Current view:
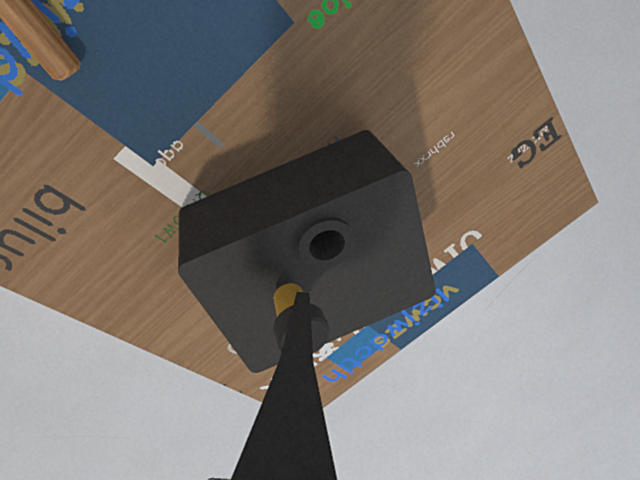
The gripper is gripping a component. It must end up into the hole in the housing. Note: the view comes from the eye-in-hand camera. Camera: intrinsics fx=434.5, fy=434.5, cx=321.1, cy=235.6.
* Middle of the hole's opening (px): (327, 245)
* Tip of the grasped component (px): (288, 295)
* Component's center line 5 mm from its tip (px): (290, 302)
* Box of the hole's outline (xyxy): [309, 230, 344, 260]
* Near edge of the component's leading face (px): (283, 285)
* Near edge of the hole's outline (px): (322, 231)
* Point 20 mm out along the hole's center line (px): (341, 275)
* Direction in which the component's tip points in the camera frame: [-0.30, -0.52, 0.80]
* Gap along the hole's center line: 1.9 mm
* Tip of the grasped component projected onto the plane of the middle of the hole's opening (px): (287, 292)
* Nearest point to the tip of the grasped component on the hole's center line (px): (328, 248)

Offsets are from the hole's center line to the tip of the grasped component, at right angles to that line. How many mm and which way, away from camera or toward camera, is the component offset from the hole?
17.1 mm away from the camera.

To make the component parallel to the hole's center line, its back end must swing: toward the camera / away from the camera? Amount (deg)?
1 deg away

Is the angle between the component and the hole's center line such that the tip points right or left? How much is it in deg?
3 deg left
